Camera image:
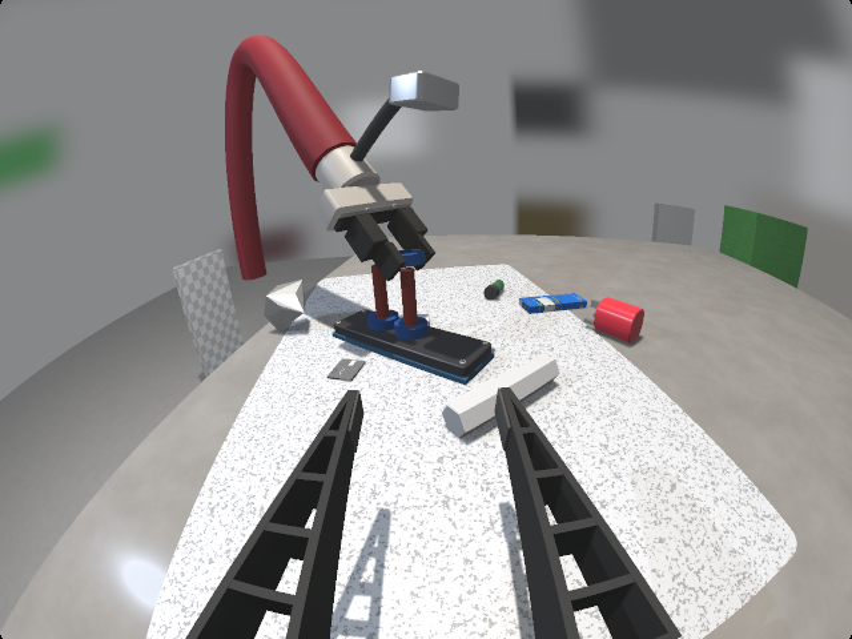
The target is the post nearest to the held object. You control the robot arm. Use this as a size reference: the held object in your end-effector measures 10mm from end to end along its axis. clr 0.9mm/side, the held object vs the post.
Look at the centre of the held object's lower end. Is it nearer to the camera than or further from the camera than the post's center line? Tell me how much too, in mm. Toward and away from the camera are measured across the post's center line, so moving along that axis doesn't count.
Unclear from this view: somewhere between 12.0 mm nearer and 8.0 mm further. A closer look or another angle would help.
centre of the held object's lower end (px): [407, 263]
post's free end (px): [406, 269]
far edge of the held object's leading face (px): [407, 260]
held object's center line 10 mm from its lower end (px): [406, 252]
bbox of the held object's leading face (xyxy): [389, 259, 425, 267]
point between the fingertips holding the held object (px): [412, 266]
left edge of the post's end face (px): [399, 270]
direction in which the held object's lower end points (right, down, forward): [0.09, 0.93, 0.36]
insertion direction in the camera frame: [0.05, 0.92, 0.40]
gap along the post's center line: 5.1 mm
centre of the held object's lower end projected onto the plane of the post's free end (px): [407, 269]
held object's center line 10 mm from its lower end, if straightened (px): [406, 252]
